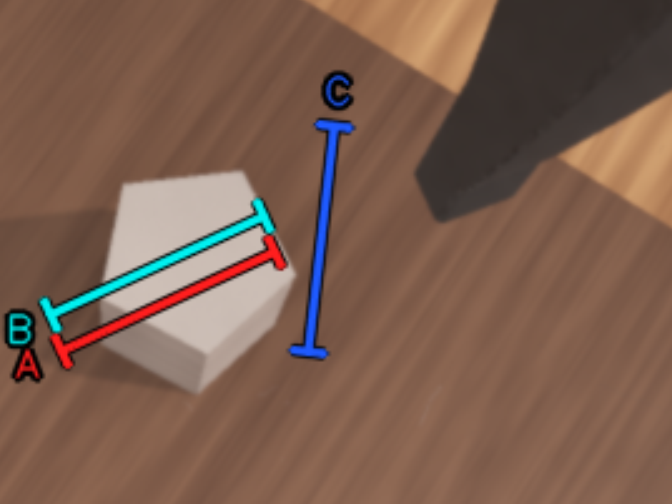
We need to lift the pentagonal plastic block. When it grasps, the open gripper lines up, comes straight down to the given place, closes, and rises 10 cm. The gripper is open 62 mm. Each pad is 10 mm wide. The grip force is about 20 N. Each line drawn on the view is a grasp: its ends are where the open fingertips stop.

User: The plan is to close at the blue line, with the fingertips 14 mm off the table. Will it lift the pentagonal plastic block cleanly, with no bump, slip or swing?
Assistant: No.
